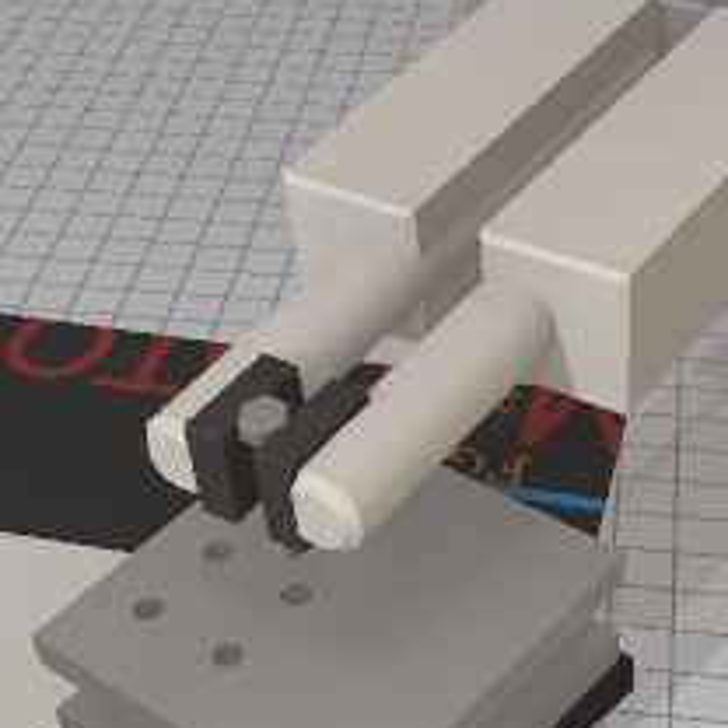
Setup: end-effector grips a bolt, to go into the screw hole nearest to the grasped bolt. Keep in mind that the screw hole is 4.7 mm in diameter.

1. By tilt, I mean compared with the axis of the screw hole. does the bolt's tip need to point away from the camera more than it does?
no
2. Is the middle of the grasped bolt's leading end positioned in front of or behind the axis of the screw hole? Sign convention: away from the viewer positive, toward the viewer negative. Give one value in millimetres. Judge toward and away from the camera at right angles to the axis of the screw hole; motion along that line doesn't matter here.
-1.0
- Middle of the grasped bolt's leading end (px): (289, 552)
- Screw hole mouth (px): (296, 595)
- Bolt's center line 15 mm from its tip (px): (274, 476)
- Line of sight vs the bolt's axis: 43.4°
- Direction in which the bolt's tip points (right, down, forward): [0.11, 0.56, 0.82]
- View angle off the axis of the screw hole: 45.9°
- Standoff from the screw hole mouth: 9.5 mm
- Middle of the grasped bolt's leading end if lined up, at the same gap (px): (289, 547)
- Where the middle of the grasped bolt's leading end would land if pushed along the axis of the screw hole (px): (296, 599)
